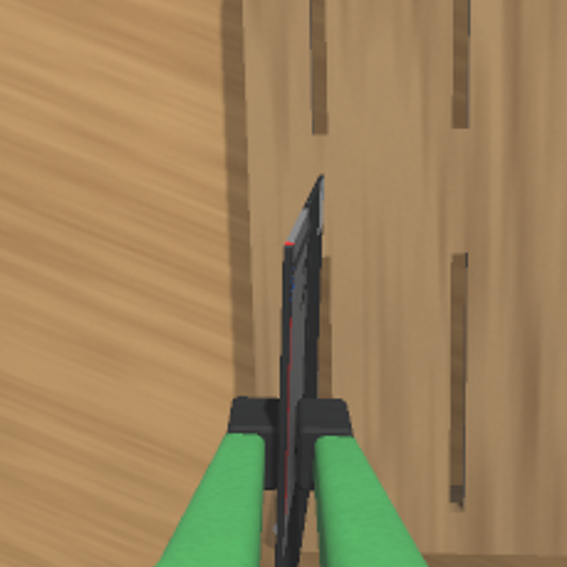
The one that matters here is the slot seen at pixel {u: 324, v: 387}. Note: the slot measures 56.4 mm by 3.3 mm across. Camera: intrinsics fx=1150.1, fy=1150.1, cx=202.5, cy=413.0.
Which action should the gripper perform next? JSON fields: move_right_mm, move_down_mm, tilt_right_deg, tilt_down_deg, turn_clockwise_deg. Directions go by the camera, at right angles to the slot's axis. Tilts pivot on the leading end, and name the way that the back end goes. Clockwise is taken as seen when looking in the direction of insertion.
{"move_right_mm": 0.0, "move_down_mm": 19.7, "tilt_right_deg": -1, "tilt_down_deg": -3, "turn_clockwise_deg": -3}
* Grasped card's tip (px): [316, 323]
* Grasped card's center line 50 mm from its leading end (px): [300, 398]
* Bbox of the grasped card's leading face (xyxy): [309, 182, 324, 455]
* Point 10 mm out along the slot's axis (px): [321, 398]

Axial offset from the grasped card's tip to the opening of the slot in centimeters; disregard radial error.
Unclear when looking along the axis: about 2.30 to 4.90 cm. A look from the side would help.
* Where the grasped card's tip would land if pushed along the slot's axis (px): [327, 297]
